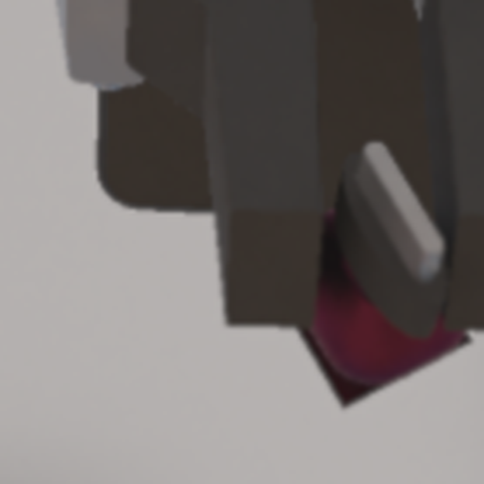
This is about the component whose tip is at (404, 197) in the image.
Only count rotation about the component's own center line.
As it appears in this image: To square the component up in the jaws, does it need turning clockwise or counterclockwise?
Clockwise
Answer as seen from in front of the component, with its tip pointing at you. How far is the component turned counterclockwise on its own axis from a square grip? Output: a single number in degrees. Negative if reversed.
29
